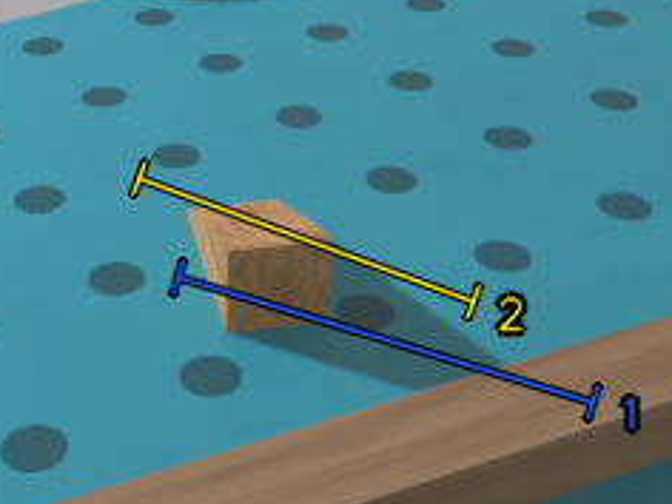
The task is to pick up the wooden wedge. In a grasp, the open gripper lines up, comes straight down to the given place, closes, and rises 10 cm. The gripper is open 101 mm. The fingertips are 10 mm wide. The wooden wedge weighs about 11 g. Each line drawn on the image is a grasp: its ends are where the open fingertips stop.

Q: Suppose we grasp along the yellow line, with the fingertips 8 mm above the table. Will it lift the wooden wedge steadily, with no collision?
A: No
